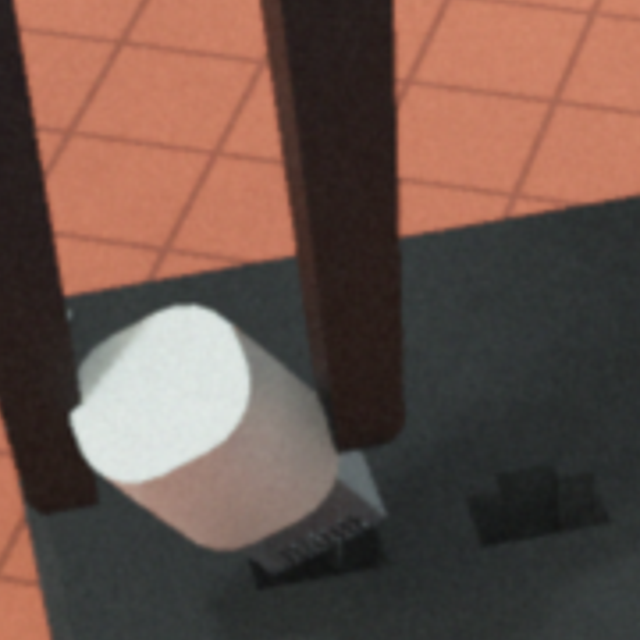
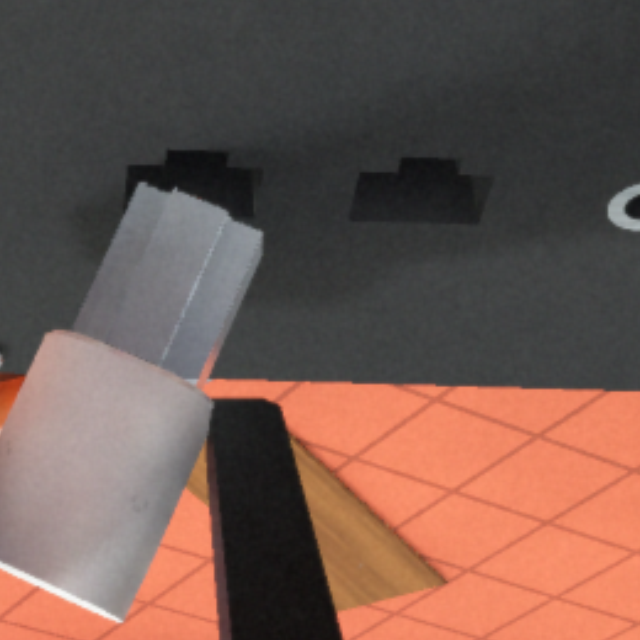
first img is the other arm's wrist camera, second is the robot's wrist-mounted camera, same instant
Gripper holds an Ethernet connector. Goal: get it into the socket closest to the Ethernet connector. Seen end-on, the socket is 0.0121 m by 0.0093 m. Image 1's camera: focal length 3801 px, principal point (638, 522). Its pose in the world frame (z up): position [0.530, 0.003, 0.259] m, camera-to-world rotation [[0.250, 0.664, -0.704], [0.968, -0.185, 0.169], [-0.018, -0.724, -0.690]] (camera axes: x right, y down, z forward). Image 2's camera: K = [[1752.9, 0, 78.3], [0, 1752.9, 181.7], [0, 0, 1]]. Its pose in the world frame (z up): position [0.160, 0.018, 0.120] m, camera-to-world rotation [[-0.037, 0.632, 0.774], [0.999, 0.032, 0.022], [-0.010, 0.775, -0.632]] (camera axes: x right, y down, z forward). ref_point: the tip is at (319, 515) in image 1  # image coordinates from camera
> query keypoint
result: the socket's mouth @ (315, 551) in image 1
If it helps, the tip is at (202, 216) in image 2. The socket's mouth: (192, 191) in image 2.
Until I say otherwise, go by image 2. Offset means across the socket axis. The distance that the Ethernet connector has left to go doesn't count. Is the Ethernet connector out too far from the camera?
No
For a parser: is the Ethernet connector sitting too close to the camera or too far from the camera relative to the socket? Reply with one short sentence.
It is too close to the camera.
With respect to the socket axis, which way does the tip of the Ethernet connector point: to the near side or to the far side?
Near side
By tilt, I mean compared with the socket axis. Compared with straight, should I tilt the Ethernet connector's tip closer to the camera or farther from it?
Farther from the camera.
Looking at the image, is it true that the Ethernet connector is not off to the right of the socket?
No
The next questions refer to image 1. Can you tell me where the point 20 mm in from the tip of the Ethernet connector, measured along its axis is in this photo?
(230, 447)
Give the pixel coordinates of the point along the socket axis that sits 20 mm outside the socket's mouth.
(298, 385)
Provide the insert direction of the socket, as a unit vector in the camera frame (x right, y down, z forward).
[0.02, 0.72, 0.69]
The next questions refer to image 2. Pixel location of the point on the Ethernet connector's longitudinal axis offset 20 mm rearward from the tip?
(109, 422)
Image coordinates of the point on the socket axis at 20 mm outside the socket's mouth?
(199, 380)
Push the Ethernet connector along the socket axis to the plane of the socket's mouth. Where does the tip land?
(201, 185)
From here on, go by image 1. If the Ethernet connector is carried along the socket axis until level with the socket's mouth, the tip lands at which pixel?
(322, 543)
